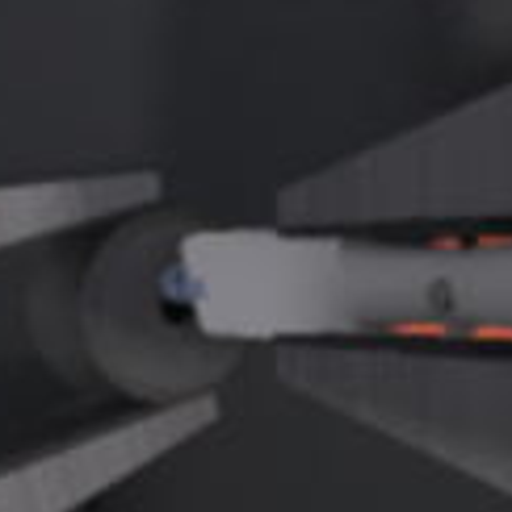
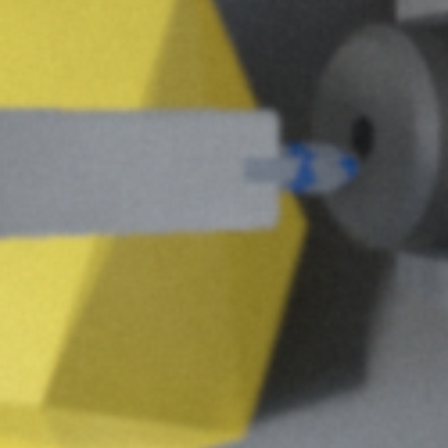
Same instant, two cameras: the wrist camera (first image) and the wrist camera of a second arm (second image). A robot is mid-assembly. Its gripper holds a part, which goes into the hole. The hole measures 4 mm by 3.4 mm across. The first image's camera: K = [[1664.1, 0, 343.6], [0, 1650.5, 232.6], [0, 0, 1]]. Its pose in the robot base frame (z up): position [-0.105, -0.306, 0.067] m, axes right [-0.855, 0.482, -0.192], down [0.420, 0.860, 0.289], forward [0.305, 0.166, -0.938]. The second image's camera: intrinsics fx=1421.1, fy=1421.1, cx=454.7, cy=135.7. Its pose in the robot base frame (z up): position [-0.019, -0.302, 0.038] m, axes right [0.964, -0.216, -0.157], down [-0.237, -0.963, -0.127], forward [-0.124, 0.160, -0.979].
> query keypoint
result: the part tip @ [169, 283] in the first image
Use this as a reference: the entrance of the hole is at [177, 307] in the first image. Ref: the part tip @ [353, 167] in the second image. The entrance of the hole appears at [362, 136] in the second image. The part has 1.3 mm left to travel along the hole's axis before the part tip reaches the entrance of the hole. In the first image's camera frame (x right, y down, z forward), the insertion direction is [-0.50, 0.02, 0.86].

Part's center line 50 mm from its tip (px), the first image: [475, 286]
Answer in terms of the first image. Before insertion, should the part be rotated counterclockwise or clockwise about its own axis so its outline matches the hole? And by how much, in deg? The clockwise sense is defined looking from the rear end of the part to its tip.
Unclear from this view: probably between 10° clockwise and 19° counterclockwise. I'd look again from closer, or from another side.
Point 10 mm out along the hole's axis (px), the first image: [223, 309]
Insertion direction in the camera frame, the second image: [0.80, 0.00, 0.59]
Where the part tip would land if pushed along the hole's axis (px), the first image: [164, 283]
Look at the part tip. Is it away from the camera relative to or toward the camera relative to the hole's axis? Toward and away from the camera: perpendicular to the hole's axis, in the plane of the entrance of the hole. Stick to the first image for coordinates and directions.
Toward
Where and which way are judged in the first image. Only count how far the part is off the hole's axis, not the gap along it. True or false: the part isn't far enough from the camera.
True
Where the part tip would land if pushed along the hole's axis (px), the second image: [367, 167]
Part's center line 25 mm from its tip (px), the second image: [54, 172]
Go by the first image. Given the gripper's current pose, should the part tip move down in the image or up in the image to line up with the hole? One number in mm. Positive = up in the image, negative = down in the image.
-2.2
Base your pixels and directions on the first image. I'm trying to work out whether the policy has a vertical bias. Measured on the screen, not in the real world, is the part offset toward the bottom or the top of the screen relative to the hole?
Top
